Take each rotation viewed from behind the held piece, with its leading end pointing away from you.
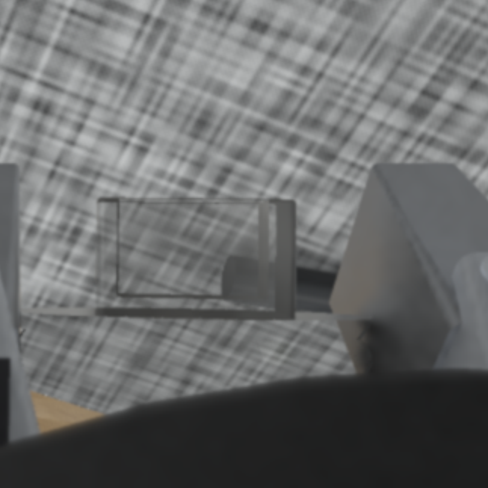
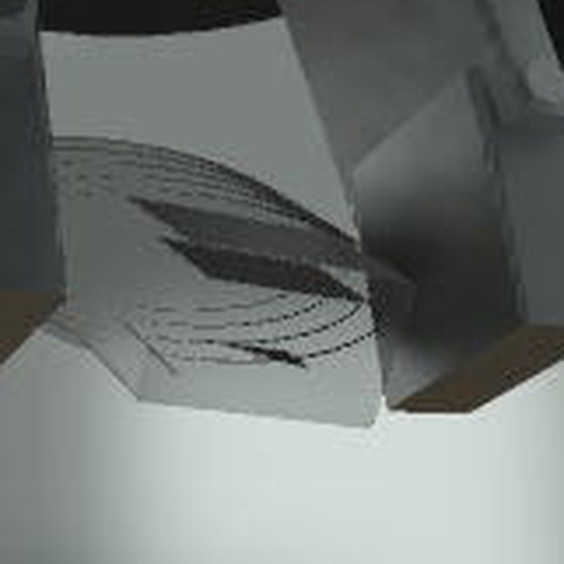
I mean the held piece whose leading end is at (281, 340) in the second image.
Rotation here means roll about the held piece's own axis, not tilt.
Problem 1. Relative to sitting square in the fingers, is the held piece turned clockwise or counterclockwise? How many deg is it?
5 degrees counterclockwise
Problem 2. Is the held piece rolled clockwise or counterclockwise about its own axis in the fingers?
counterclockwise
